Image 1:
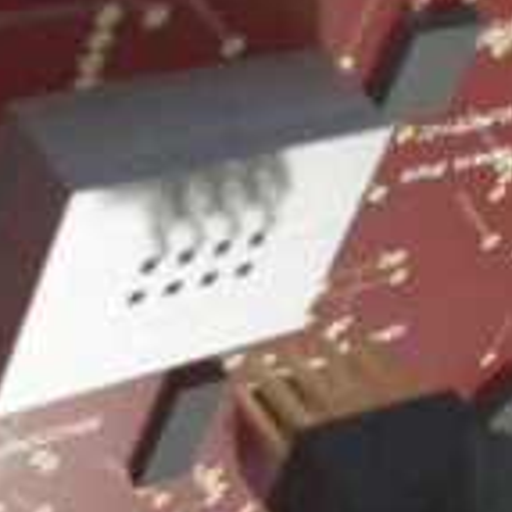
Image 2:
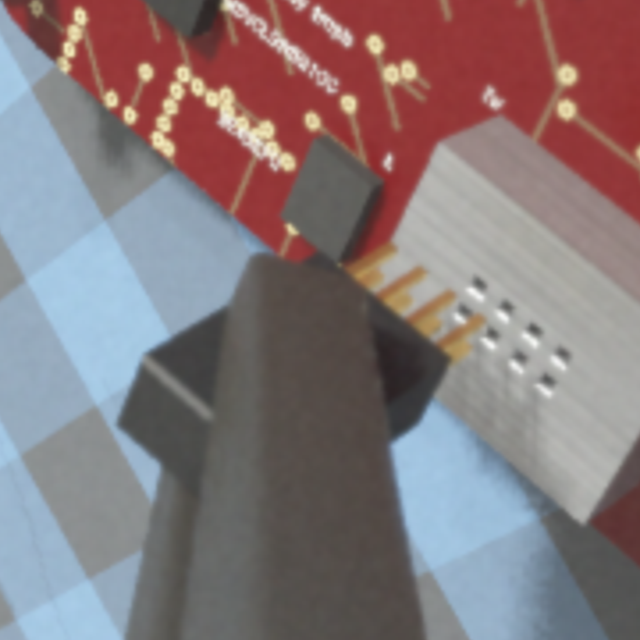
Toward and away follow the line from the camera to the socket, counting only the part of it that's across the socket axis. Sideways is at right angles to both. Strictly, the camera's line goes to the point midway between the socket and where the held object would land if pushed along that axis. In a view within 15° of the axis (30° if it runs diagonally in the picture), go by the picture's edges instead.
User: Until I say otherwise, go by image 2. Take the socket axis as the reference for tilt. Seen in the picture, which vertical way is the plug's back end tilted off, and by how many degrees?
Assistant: Down, 4°

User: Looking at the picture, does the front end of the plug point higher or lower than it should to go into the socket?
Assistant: higher

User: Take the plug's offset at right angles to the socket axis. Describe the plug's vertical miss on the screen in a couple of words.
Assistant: Too far up

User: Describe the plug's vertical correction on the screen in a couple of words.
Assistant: Move it down

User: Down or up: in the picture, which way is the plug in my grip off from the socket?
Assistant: up
